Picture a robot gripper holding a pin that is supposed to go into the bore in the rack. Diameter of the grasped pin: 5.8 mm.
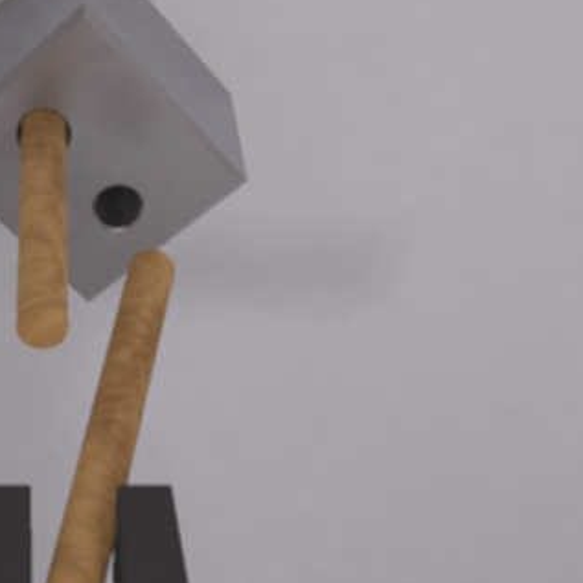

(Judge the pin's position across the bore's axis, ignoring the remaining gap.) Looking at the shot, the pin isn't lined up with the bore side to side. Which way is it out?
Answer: Right
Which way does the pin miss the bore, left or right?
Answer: right
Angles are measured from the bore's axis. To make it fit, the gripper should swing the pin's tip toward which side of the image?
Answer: Left
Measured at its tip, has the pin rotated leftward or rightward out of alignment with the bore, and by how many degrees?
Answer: Rightward, 12°
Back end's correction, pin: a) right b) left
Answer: a
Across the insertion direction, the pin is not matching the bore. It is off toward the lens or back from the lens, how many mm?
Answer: Toward the lens, 3.5 mm.
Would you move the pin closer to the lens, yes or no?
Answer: No
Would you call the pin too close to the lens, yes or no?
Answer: Yes
